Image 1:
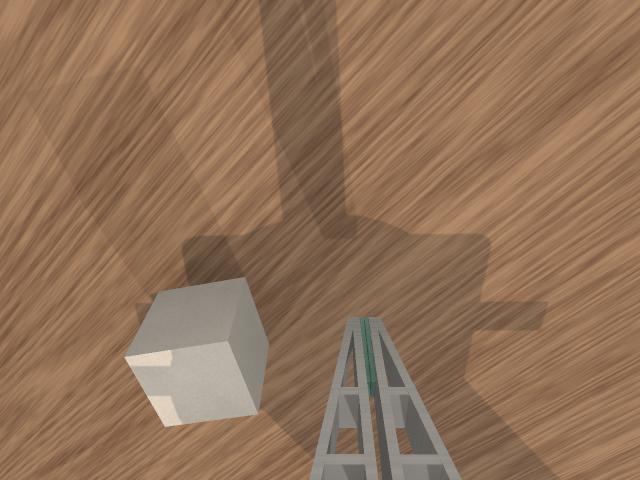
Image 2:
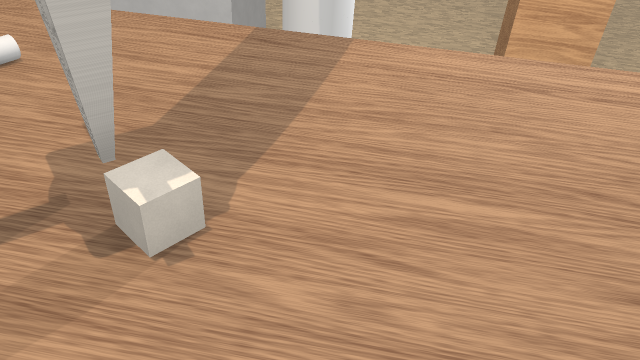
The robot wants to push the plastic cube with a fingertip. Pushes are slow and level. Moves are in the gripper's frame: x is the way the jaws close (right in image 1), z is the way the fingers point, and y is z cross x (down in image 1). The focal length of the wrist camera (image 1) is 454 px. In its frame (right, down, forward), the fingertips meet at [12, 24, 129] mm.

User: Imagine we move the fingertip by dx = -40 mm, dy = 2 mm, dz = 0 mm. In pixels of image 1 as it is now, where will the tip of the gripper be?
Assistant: [224, 330]

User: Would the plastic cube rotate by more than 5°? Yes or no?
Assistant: Yes
